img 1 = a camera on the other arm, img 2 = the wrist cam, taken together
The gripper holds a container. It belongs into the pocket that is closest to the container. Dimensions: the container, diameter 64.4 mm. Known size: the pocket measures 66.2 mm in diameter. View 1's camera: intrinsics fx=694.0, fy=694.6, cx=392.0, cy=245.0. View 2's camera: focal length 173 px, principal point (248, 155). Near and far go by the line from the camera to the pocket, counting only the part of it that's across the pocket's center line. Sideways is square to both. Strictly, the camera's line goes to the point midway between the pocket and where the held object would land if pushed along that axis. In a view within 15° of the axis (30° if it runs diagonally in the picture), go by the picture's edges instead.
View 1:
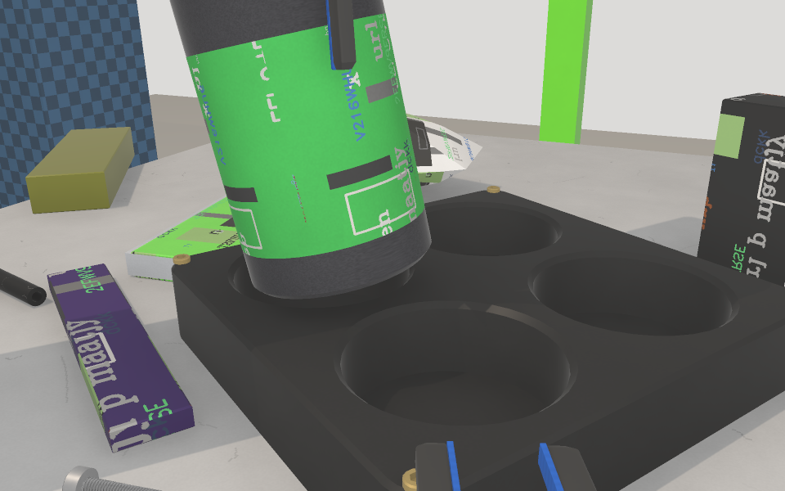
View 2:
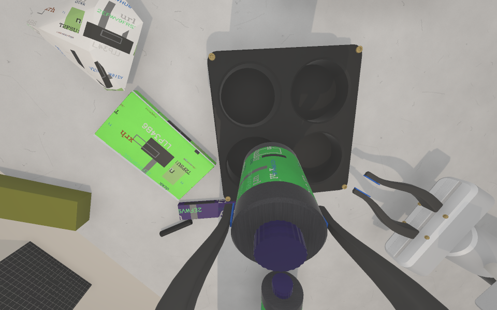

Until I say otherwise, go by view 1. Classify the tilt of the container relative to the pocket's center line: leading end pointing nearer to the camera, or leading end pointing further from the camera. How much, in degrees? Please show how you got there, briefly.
If it were straight, the container would be seen about 67° from end-on
It's seen about 72° from end-on
Its rear end leans 72 - 67 = 5° further from the camera, so its leading end points nearer to the camera
Answer: nearer, 5°
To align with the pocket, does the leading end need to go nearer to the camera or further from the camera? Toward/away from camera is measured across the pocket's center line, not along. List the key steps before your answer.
View 1: leading end at (343, 262), pocket at (322, 266)
View 2: leading end at (270, 167), pocket at (254, 165)
Let g be the gap along the axis, d the offset away from view 1's camera, and s the offset to the right in view 1
s ≈ 7.6 mm
In view 1 it looks 1.1 mm out along the axis: 0.92 g + 0.39 d - 0.01 s = 1.1
In view 2 it looks 8.5 mm out along the axis: 0.36 g - 0.65 d - 0.67 s = 8.5
Solving: g = 8.2 mm, d = -16.4 mm
Answer: further
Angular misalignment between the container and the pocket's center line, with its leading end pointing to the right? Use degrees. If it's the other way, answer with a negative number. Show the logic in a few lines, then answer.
Leading end at (343, 262)
50 mm back along its center line: (308, 123)
If it were straight, that would be at (338, 121)
The difference has a component of 29.4 px to the left
At about 3.05 px/mm, that's 29.4 / 3.05 = 9.6 mm
Its rear end leans asin(9.6 / 50) = 11° that way, so its leading end points to the right
Answer: 11
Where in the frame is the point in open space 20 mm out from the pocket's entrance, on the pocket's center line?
(319, 216)
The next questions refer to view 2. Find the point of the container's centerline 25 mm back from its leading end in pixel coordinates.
(271, 178)
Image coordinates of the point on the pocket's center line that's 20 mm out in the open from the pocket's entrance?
(256, 171)
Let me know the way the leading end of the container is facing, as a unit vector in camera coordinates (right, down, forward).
[0.06, -0.42, 0.91]
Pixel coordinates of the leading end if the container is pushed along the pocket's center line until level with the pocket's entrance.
(269, 164)
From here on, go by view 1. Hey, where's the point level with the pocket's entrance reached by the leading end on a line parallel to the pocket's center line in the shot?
(343, 283)
